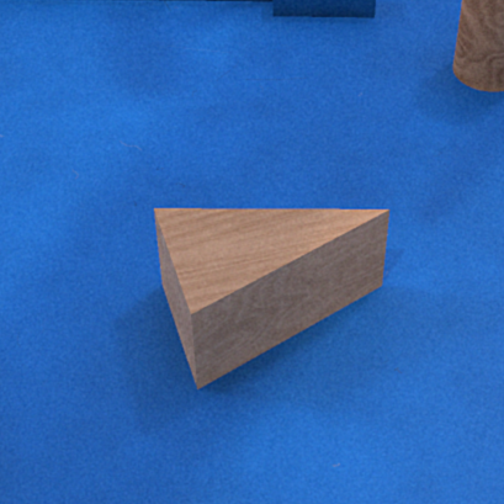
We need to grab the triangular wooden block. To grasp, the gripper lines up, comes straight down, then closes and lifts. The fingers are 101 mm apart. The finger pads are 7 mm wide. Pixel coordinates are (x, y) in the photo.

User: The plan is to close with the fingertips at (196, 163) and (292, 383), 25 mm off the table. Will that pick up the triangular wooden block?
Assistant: Yes
